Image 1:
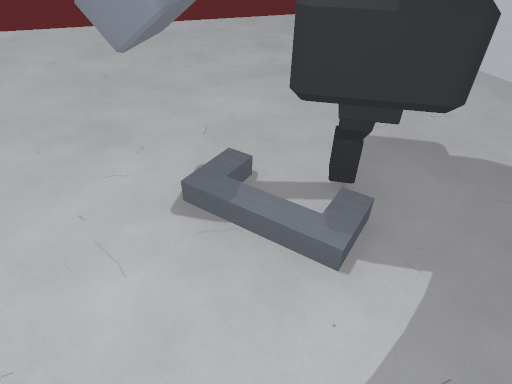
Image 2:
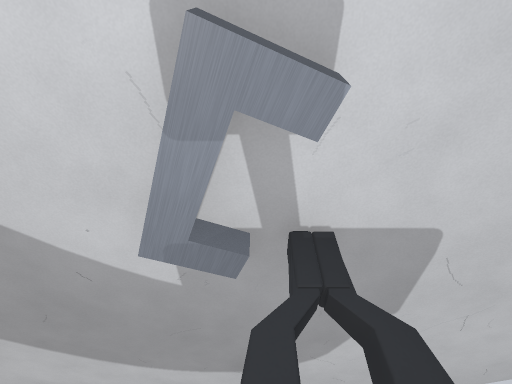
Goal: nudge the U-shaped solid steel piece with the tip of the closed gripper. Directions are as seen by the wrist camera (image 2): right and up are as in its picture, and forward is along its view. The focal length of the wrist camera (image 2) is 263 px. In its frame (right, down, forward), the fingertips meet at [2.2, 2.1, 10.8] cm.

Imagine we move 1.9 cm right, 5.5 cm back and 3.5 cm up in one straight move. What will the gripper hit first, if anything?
Nothing

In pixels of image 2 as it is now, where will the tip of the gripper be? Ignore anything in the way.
[457, 118]
